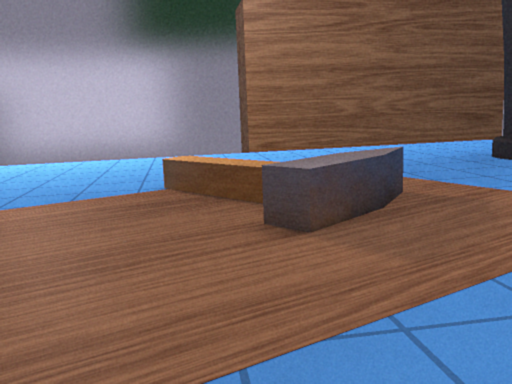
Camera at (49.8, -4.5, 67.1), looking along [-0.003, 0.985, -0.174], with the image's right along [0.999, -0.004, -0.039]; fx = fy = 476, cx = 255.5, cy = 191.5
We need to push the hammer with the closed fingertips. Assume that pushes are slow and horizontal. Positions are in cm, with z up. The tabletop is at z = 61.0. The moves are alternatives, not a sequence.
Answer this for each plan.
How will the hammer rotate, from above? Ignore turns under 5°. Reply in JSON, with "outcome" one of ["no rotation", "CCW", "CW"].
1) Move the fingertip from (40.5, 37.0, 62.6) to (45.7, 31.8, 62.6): {"outcome": "no rotation"}
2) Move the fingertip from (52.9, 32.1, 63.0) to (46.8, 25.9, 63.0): {"outcome": "CCW"}
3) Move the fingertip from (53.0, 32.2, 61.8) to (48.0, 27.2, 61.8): {"outcome": "CCW"}
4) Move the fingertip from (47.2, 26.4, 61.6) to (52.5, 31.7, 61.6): {"outcome": "CW"}
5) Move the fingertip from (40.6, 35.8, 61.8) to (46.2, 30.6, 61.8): {"outcome": "no rotation"}
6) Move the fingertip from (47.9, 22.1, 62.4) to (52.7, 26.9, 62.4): {"outcome": "CW"}
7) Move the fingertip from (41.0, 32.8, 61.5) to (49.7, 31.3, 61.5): {"outcome": "CW"}
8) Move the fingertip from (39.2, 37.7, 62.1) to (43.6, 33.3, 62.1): {"outcome": "no rotation"}
